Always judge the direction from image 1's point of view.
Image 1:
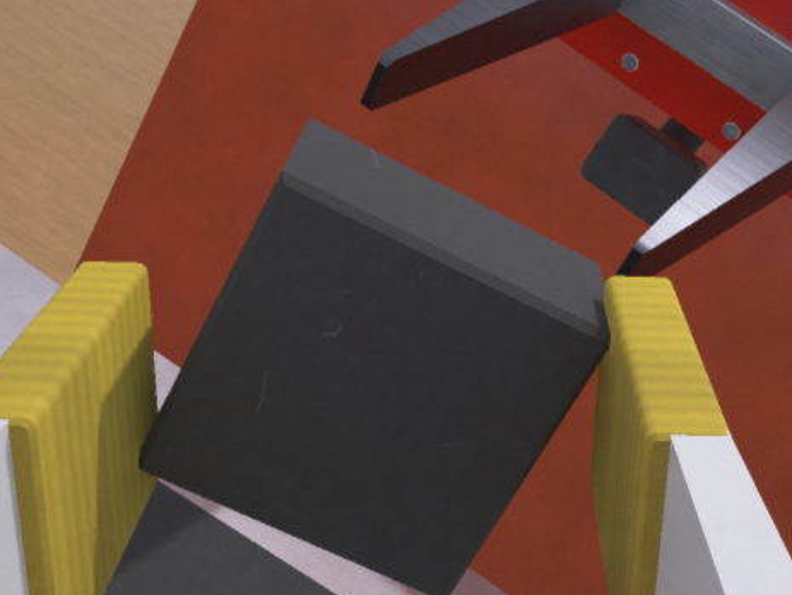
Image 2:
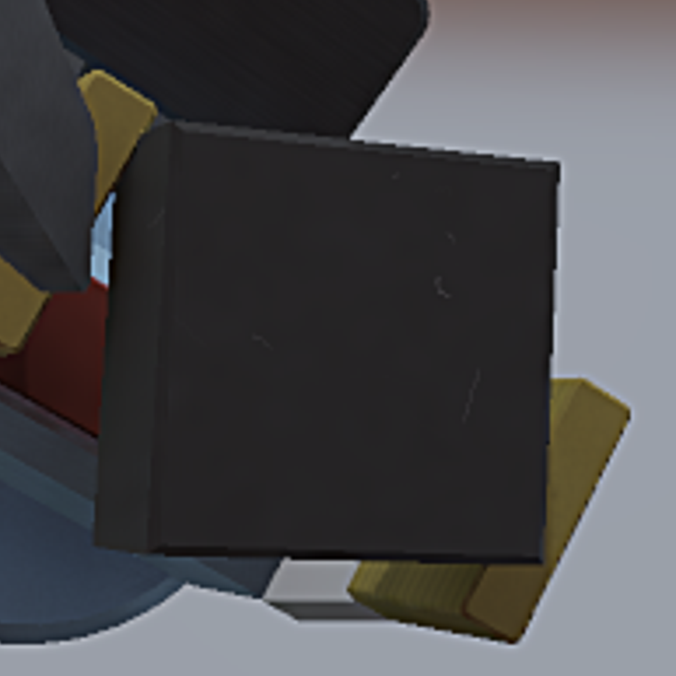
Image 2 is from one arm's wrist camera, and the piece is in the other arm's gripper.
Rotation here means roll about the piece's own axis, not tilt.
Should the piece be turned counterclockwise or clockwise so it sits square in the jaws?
counterclockwise
